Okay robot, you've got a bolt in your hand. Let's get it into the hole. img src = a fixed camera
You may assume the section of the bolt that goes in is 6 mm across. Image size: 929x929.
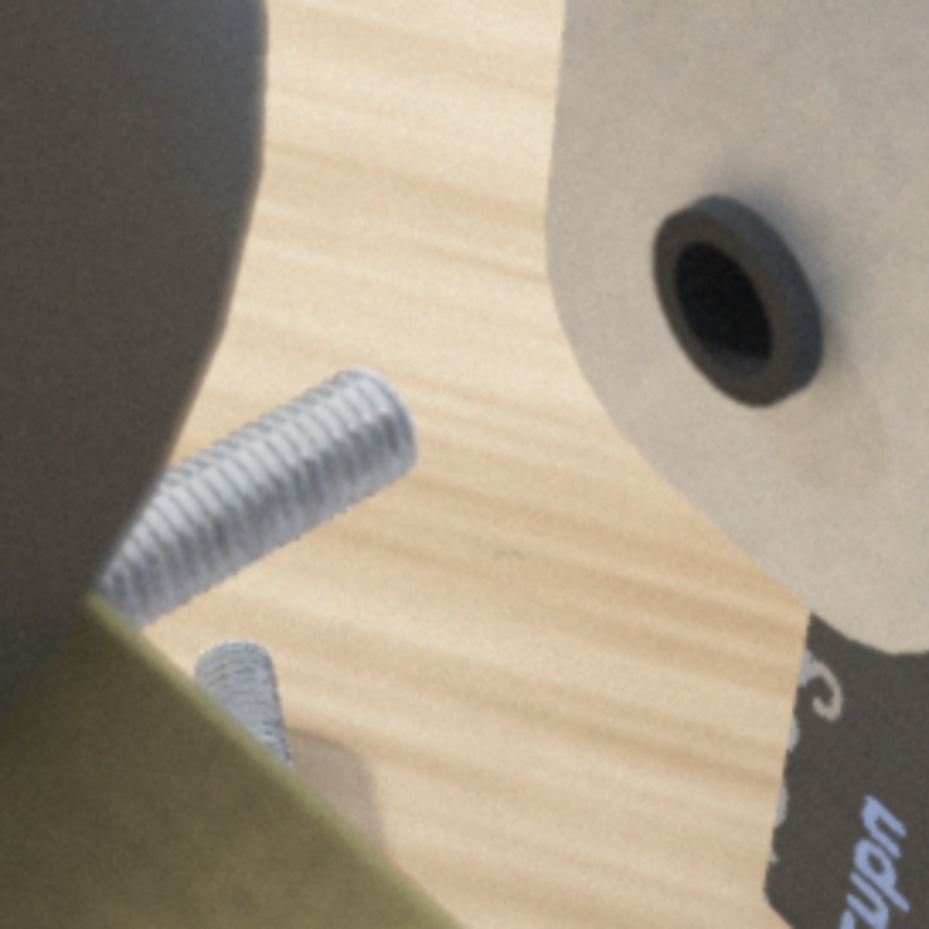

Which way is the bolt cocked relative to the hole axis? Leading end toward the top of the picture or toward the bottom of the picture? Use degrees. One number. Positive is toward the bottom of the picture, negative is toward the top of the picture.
-2

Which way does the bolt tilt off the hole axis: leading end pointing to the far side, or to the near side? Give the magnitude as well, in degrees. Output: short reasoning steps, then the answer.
If it were straight, the bolt would be seen about 63° from end-on
It's seen about 58° from end-on
Its back end leans 63 - 58 = 5° to the near side, so its leading end points to the far side
=> Far side, 5°
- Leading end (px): [380, 419]
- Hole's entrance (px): [722, 309]
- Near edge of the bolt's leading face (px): [408, 404]
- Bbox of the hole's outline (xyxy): [673, 241, 772, 376]
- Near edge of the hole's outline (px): [758, 291]
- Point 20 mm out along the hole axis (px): [405, 479]
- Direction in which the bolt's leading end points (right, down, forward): [0.75, -0.39, 0.54]
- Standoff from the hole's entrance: 19.6 mm
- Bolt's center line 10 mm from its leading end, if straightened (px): [209, 509]
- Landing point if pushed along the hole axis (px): [690, 256]
